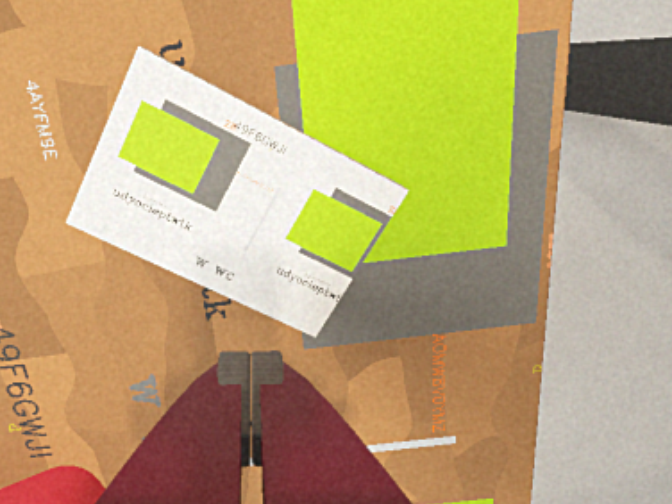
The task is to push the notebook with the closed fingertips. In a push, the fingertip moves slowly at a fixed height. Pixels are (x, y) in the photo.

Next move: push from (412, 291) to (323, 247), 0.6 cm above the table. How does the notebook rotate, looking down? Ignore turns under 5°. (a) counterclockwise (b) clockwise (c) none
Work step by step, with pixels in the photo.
In the photo, it goes mostly left.
The center of mass is at (236, 203).
The push's line passes through the center of mass.
Pushing left, through the center of mass, slides it with almost no turn.
Answer: c
